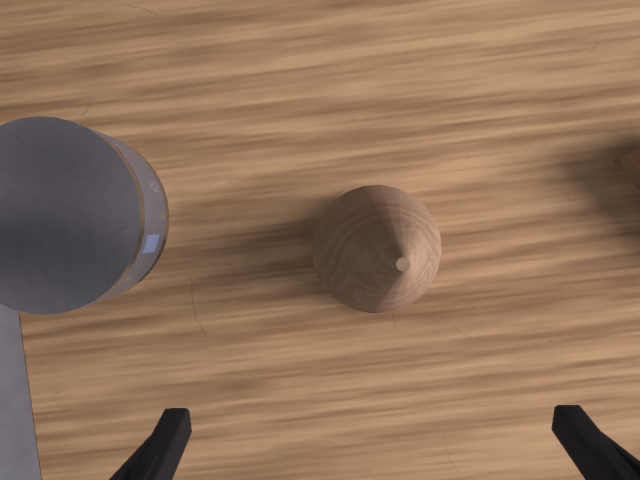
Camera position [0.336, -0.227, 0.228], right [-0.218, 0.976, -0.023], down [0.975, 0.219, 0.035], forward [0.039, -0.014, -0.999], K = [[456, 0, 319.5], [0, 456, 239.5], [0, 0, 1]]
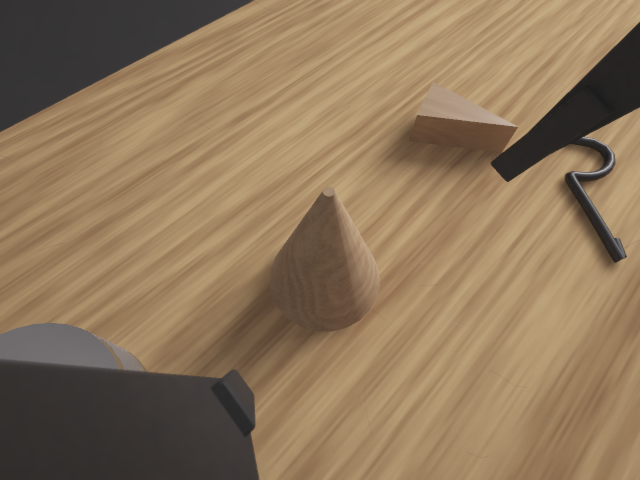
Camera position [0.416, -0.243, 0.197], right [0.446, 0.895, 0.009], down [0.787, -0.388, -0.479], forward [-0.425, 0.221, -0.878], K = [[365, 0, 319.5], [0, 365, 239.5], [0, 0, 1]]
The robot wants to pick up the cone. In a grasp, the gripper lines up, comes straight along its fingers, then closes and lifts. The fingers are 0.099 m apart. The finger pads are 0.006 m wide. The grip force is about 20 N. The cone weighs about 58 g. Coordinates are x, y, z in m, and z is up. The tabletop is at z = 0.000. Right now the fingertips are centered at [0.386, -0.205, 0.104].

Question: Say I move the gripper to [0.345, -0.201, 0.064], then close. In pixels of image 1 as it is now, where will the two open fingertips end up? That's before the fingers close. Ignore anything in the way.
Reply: [257, 266] and [533, 262]

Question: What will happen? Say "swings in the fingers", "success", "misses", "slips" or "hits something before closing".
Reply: success

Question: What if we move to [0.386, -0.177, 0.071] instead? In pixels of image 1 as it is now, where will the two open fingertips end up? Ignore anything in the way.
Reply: [297, 397] and [584, 394]

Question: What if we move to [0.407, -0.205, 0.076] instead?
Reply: [203, 445] and [496, 444]

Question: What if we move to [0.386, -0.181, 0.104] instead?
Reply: [273, 439] and [637, 436]

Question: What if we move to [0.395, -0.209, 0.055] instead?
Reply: [213, 387] and [471, 384]

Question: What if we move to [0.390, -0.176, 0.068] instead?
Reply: [299, 405] and [580, 403]

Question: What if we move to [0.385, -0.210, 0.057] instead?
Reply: [215, 363] and [477, 360]
